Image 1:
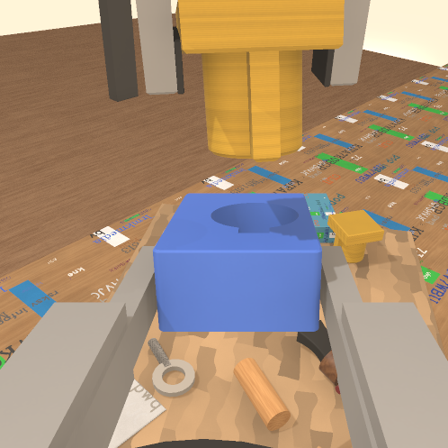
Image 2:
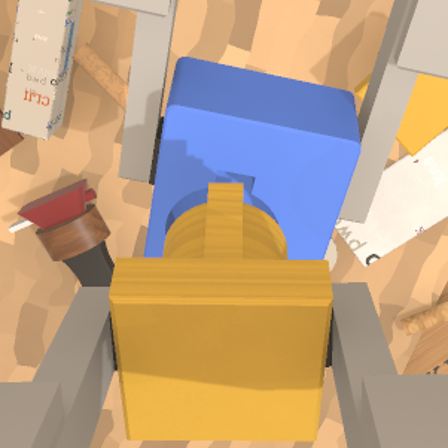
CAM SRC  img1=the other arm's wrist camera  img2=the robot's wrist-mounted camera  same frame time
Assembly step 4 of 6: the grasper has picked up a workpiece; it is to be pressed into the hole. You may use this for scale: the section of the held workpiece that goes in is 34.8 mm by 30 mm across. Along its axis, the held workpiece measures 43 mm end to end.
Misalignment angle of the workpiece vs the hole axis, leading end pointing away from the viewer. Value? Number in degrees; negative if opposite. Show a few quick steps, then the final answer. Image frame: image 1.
If it were straight, the workpiece would be seen about 81° from end-on
It's seen about 79° from end-on
Its back end leans 81 - 79 = 2° toward the viewer, so its leading end points away from the viewer
=> 2

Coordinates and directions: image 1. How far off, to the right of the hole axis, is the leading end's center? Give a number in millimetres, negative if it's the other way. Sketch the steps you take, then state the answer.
Leading end at [255, 149], hole at [254, 214]
Gap along the axis ≈ 26.7 mm
Pushed straight in, it lands at [255, 228]
Its miss has a component of 1.0 px to the right
Scale that way ≈ 2.82 px/mm
Offset = 1.0 / 2.82 = 0.4 mm
=> 0.4

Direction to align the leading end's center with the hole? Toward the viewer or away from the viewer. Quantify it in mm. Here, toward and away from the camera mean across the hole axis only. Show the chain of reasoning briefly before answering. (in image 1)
Image 1: leading end at [255, 149], hole at [254, 214]
Image 2: leading end at [226, 248], hole at [222, 234]
Let g be the gap along the axis, d the offset away from image 1's camera, and s the offset to the right in image 1
s ≈ 0.3 mm
In image 1 it looks 20.7 mm out along the axis: 0.96 g + 0.29 d = 20.7
In image 2 it looks 3.4 mm out along the axis: 0.62 g + 0.78 d - 0.07 s = 3.4
Solving: g = 26.6 mm, d = -16.8 mm
=> 16.8 mm away

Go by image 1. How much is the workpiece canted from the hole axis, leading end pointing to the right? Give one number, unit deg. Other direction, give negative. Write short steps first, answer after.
Leading end at [255, 149]
30 mm back along its center line: [251, 48]
If it were straight, that would be at [254, 48]
The difference has a component of 3.1 px to the left
At about 3.36 px/mm, that's 3.1 / 3.36 = 0.9 mm
Its back end leans asin(0.9 / 30) = 2° that way, so its leading end points to the right
=> 2

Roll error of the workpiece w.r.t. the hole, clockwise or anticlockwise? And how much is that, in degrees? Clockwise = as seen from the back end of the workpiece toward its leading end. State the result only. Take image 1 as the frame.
10° anticlockwise
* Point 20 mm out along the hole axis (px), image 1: [254, 160]
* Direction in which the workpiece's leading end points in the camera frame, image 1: [0.03, 0.93, 0.36]
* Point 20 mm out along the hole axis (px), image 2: [218, 281]
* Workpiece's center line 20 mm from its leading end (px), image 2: [224, 303]
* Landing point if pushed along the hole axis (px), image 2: [231, 185]

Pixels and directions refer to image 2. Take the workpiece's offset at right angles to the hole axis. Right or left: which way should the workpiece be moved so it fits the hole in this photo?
left

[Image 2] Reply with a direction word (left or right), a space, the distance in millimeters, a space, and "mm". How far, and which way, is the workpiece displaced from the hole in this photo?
right 1.2 mm

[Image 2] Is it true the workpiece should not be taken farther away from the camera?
No

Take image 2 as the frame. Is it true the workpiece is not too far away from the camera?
Yes
